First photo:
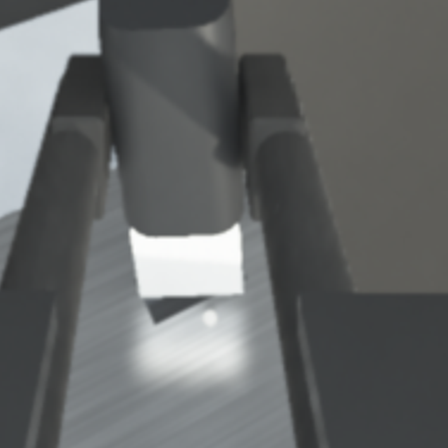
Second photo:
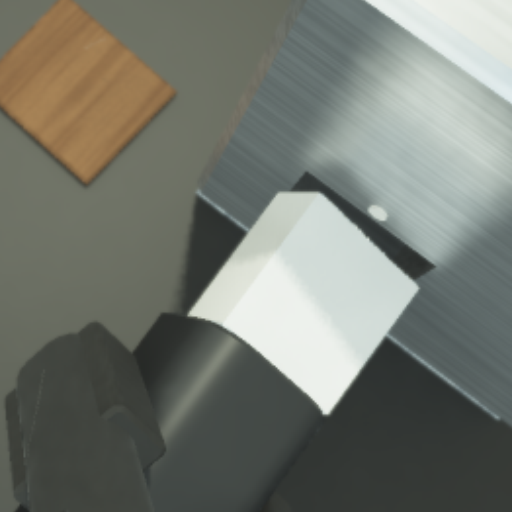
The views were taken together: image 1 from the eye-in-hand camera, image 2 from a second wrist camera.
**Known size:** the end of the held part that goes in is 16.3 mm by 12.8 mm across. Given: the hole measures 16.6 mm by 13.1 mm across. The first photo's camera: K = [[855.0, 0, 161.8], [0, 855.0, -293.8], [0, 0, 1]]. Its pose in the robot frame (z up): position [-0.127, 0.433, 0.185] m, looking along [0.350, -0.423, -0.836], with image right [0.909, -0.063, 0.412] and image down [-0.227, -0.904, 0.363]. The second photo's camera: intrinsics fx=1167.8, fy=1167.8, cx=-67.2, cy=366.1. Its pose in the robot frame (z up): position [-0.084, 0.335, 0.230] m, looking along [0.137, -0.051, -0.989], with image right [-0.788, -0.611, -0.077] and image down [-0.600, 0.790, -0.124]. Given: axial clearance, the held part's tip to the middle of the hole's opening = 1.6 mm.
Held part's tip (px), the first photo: (190, 255)
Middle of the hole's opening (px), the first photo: (184, 265)
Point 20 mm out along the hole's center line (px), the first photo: (180, 183)
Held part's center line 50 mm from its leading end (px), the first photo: (168, 33)
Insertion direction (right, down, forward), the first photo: [0.04, 0.91, 0.41]
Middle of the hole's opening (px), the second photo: (353, 233)
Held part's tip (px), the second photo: (335, 237)
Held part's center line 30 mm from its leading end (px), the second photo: (175, 455)
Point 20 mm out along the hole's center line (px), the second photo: (241, 373)
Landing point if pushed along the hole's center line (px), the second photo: (344, 226)
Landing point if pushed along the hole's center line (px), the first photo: (191, 261)
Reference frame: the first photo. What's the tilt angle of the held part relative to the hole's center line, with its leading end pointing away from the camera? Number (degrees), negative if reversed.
+1
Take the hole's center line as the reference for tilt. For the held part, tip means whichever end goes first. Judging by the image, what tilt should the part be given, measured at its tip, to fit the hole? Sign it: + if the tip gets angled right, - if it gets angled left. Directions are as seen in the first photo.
-2°
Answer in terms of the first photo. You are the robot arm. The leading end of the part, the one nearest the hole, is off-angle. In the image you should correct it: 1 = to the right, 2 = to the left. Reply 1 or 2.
2
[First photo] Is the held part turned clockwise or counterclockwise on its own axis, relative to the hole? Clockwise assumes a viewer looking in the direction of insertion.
Clockwise
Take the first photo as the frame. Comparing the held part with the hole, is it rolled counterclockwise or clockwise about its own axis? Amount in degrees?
Clockwise, 25 deg
